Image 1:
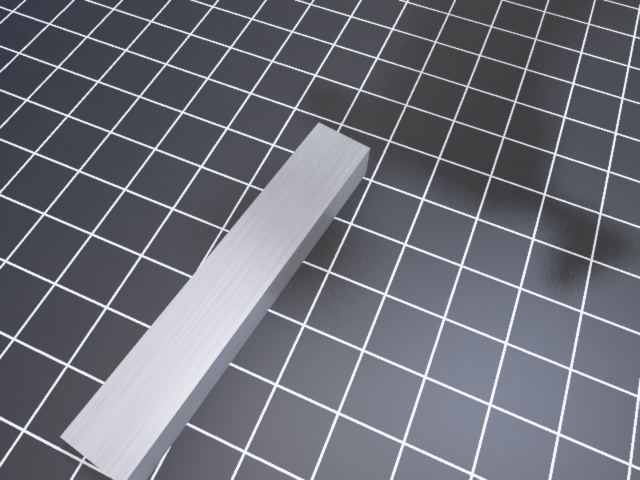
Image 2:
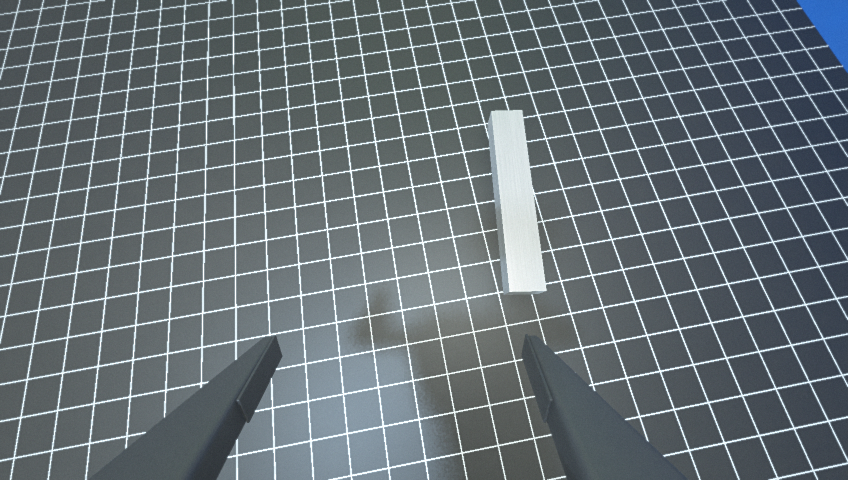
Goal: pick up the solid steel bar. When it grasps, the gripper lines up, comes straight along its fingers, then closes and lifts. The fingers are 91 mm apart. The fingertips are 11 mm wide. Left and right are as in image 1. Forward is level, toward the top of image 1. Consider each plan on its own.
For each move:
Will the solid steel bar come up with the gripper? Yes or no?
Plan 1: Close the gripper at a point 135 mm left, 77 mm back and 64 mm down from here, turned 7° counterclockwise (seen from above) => No
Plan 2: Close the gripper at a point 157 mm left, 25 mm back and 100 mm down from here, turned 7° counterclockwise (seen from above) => No
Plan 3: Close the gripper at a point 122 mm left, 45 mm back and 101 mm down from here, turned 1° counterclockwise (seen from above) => Yes
